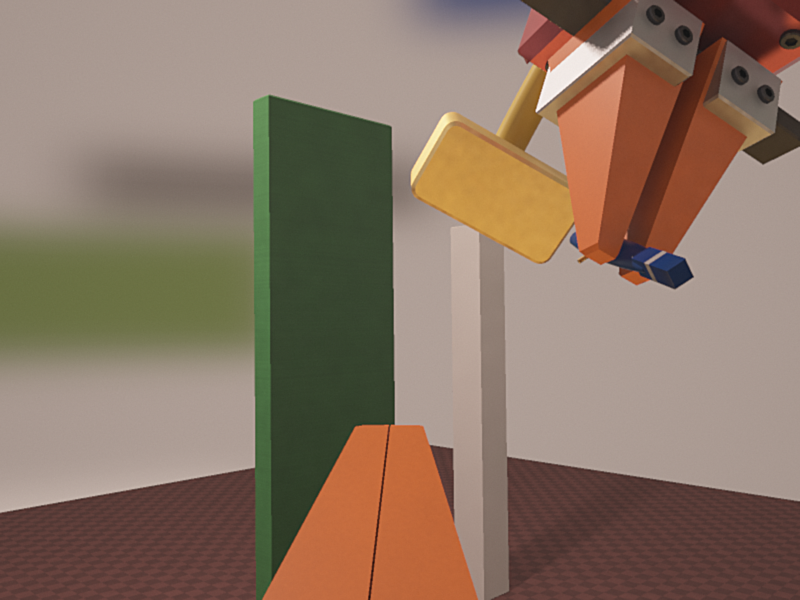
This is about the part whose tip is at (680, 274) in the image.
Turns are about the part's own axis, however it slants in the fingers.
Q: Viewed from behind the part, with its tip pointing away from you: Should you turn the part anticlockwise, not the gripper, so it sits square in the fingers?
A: No

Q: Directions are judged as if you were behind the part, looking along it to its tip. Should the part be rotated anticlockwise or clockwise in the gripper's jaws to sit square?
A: Clockwise

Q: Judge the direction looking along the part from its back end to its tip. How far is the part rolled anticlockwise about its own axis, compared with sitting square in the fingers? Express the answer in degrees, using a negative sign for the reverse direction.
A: 29.7

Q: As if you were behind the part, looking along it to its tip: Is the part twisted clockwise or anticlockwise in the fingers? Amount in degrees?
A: Anticlockwise, 29.7°
